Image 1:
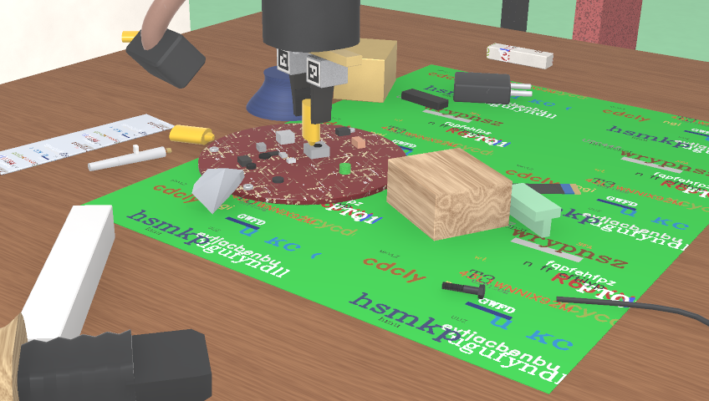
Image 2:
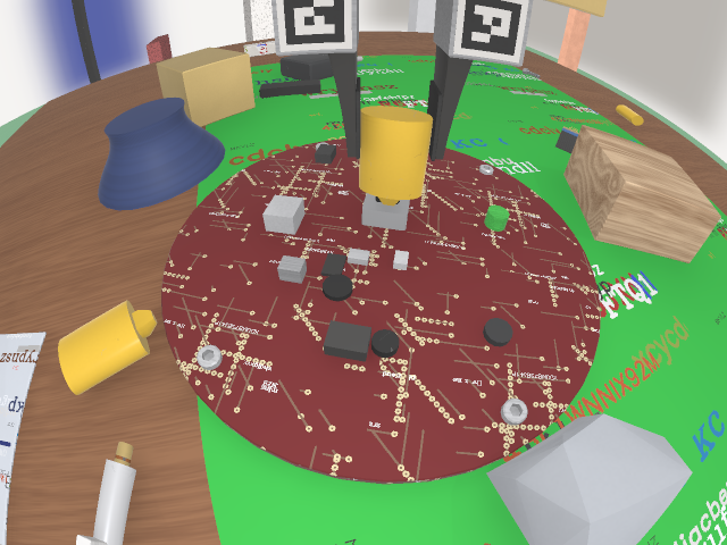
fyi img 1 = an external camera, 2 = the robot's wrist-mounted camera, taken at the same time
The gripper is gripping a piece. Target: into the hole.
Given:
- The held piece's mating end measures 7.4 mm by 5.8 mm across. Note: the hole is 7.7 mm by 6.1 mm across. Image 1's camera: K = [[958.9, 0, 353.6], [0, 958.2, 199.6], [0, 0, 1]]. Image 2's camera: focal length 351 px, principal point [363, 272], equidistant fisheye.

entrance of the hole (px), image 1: [316, 145]
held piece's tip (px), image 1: [311, 144]
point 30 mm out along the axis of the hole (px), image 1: [316, 102]
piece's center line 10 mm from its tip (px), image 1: [311, 130]
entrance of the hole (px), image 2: [387, 198]
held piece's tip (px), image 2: [388, 203]
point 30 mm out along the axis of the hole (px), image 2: [395, 107]
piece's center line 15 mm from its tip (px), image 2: [392, 159]
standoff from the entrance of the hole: 1.5 mm
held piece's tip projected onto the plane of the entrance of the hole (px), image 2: [388, 207]
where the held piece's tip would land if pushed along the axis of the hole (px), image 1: [311, 146]

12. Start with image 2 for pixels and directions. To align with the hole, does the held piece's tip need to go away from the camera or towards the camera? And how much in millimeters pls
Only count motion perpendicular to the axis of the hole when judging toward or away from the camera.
4.3 mm away

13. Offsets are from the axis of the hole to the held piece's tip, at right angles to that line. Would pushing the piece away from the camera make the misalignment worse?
No

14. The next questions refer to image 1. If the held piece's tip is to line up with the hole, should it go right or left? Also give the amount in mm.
3.6 mm right

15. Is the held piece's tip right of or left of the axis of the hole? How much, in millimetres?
3.6 mm left
